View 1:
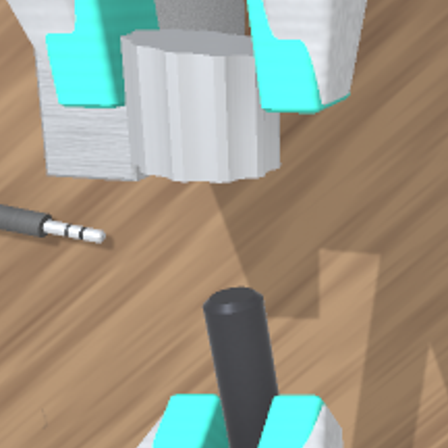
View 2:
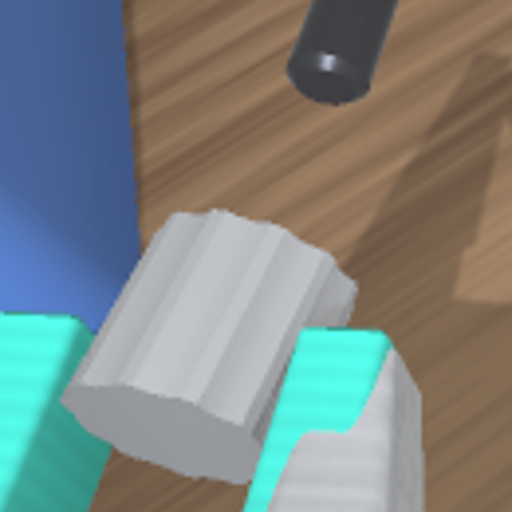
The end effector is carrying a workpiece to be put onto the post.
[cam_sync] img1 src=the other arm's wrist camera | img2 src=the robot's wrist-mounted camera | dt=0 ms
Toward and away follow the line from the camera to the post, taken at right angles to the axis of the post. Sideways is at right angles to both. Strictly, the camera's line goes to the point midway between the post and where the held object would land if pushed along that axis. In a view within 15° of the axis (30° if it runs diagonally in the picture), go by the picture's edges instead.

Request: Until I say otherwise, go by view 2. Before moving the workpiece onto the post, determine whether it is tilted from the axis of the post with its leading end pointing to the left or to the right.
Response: Right

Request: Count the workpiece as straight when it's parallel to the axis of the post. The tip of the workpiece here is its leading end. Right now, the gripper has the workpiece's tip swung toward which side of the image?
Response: Right
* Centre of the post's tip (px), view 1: (232, 295)
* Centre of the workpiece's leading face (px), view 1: (208, 161)
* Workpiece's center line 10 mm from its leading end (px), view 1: (205, 81)
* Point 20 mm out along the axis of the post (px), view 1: (206, 147)
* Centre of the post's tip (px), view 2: (324, 87)
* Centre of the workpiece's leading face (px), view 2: (259, 266)
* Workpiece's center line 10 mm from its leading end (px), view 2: (201, 378)
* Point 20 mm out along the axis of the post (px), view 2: (252, 286)
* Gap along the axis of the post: 18 mm
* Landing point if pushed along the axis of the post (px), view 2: (324, 87)
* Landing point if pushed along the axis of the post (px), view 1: (232, 295)
